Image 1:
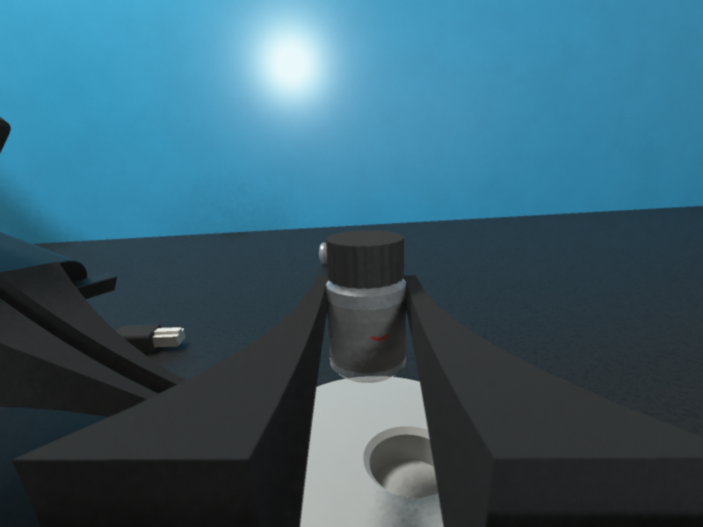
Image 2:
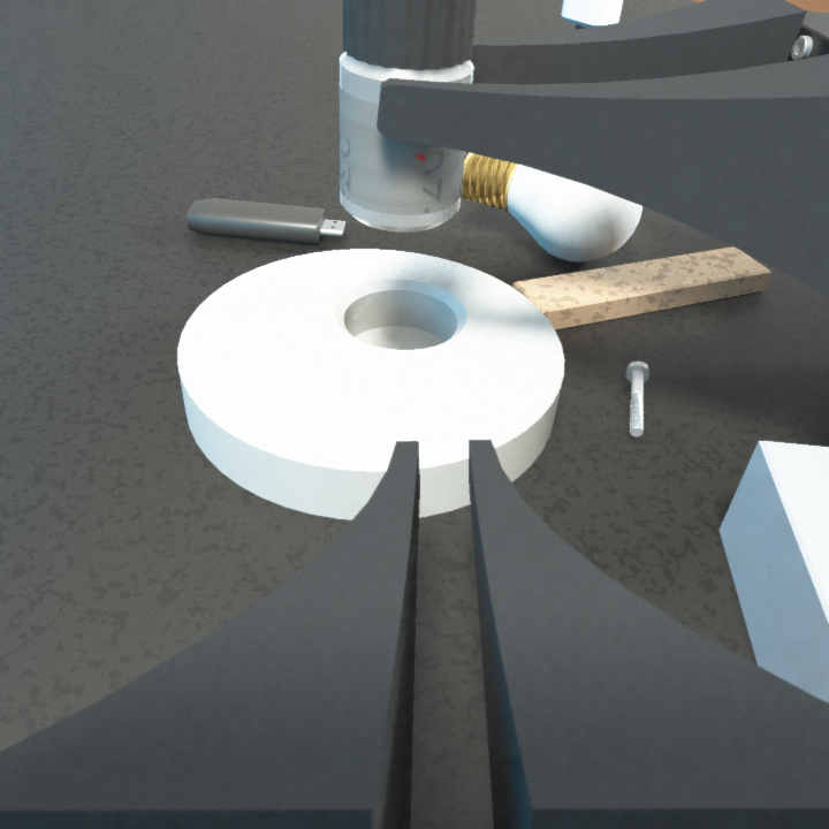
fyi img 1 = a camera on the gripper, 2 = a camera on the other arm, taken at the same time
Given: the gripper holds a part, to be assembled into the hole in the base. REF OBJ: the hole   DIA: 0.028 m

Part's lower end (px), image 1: (367, 365)
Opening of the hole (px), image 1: (410, 458)
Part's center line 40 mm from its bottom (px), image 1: (365, 244)
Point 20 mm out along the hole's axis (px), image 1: (411, 406)
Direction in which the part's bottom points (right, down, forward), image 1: [0.03, 0.96, 0.26]
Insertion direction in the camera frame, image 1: [0.03, 0.96, 0.26]
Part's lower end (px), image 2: (399, 209)
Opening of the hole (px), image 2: (401, 312)
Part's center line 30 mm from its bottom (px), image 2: (407, 51)
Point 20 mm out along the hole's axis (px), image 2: (405, 237)
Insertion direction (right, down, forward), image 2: [-0.05, 0.77, 0.63]
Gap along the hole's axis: 33.1 mm
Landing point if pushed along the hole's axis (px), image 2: (393, 344)
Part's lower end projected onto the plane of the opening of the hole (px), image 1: (369, 451)

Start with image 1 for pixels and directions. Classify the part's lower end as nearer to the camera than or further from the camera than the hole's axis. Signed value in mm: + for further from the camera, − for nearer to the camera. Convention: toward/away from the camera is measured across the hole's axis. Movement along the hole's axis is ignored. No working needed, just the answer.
+2.2

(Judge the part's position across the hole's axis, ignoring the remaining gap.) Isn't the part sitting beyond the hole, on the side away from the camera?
Yes

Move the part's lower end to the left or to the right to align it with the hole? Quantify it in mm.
Right, 13.9 mm

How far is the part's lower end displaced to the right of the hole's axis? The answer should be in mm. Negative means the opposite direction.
-13.9

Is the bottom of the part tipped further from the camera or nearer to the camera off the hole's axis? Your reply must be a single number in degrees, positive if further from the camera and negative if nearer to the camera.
0
